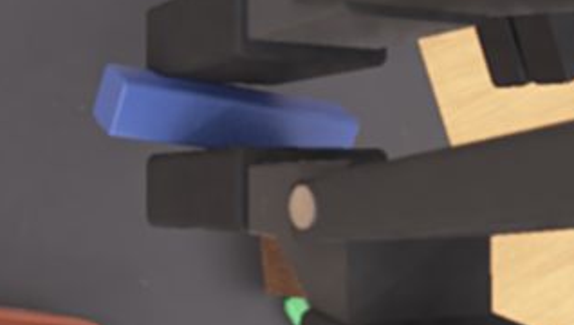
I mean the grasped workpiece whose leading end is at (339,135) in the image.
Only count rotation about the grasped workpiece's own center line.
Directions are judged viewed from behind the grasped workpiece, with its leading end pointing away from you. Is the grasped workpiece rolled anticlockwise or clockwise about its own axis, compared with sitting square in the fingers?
Clockwise
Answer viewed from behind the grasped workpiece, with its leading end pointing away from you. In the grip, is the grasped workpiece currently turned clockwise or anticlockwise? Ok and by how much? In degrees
Clockwise, 27.2°
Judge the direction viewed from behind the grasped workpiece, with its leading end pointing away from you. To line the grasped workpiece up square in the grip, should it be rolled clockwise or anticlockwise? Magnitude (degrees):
Anticlockwise, 27.2°
